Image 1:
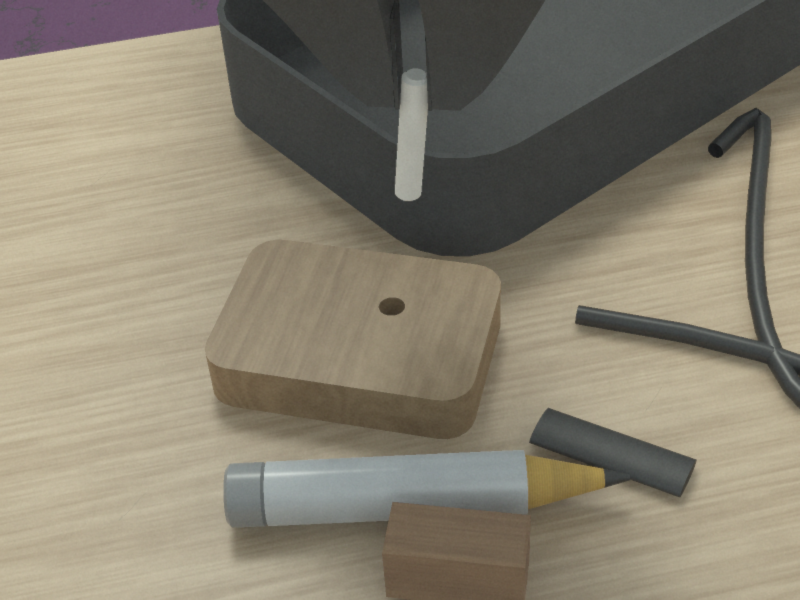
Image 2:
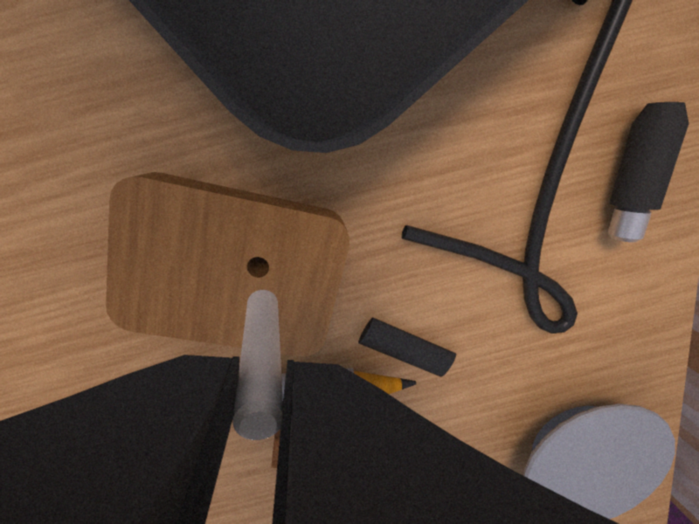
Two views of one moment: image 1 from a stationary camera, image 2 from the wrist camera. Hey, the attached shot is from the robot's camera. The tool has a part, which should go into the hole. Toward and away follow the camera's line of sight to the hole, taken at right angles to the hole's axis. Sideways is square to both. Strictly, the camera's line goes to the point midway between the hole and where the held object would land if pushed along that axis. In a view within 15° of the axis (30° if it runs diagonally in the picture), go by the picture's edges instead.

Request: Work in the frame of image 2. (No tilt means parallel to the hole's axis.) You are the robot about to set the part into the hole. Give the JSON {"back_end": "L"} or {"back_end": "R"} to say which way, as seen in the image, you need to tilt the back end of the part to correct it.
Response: {"back_end": "L"}
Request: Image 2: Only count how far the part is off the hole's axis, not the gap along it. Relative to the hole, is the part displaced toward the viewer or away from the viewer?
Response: Toward the viewer
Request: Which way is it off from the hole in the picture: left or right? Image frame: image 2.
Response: Right
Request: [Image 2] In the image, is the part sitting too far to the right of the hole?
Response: Yes
